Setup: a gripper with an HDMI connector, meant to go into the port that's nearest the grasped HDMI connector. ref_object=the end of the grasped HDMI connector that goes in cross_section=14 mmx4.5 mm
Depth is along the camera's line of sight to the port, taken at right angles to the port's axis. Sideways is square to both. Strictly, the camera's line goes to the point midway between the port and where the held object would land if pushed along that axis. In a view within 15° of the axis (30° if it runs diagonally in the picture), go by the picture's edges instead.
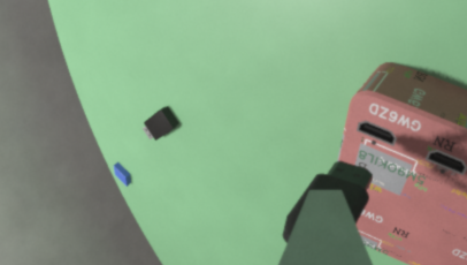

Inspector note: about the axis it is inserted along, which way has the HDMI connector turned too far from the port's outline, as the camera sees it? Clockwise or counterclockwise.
counterclockwise

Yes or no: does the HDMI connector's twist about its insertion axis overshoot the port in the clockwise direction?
No

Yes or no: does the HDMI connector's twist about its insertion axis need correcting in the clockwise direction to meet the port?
Yes

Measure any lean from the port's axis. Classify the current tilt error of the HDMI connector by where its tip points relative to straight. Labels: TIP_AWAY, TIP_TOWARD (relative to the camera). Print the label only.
TIP_TOWARD

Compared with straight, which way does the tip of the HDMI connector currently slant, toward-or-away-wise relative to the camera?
Toward the camera

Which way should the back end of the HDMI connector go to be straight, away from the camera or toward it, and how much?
Toward the camera, 5 degrees.
